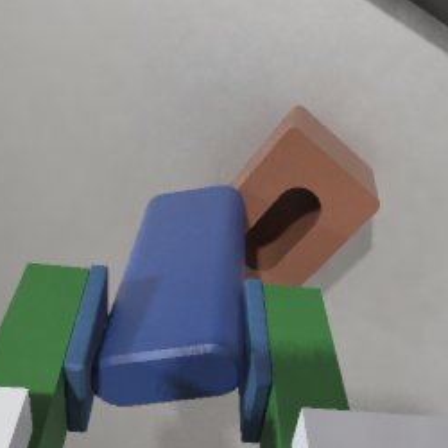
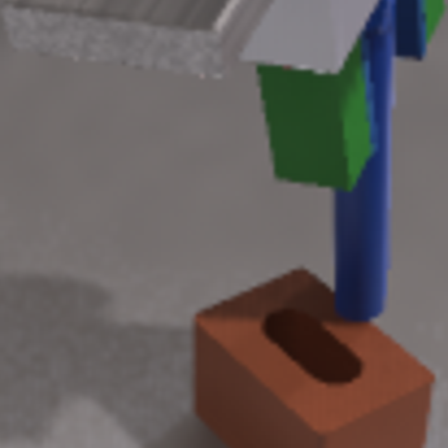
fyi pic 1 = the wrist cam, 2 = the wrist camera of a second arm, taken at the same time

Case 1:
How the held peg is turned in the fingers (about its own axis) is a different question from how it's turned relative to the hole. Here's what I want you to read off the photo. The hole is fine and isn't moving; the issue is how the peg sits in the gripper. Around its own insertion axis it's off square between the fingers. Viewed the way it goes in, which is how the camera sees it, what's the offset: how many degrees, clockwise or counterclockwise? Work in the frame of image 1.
16 degrees counterclockwise
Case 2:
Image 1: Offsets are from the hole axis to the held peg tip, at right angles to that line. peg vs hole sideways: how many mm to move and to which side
16.1 mm, right
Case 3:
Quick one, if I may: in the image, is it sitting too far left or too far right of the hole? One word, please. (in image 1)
left
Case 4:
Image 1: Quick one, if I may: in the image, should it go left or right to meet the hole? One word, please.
right
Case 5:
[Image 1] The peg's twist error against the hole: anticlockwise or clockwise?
The twist error is clockwise.
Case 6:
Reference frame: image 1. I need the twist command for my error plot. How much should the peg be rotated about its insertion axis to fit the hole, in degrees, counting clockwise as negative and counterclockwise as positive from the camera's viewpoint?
42°
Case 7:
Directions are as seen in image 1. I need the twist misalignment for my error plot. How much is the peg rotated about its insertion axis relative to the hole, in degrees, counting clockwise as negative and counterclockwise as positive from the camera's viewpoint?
-42°
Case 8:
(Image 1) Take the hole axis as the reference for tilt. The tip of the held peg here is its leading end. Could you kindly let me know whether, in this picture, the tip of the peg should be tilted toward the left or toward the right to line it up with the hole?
The tip should be tilted toward the right.
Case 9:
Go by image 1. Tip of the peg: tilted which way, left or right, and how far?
7° to the left
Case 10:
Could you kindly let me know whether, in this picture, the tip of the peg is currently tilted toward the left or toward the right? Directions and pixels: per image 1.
The tip is tilted toward the left.
